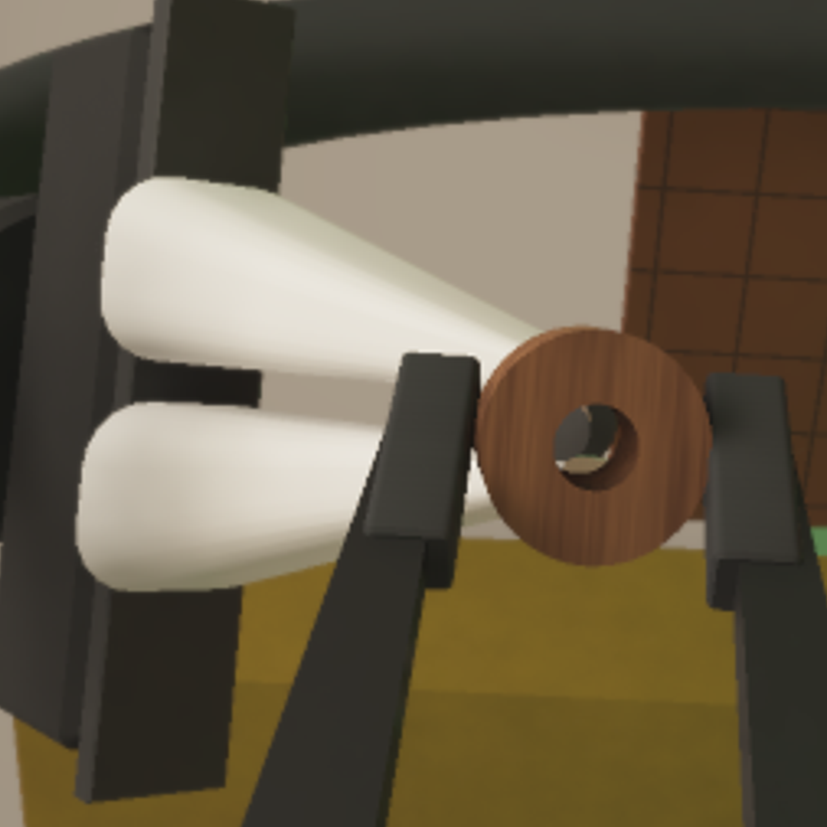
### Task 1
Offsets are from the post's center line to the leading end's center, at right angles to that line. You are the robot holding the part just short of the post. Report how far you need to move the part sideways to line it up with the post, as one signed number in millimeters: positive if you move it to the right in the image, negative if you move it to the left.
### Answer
-2.2 mm
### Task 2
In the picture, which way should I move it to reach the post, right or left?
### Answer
left
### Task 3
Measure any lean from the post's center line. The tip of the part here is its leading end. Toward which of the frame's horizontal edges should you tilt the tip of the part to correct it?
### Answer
Toward the bottom edge
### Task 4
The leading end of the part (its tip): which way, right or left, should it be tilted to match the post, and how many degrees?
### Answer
Right, 6°
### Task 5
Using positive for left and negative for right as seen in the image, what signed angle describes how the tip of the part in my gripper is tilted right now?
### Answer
6°
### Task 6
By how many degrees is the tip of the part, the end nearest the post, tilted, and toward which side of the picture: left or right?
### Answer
6° to the left
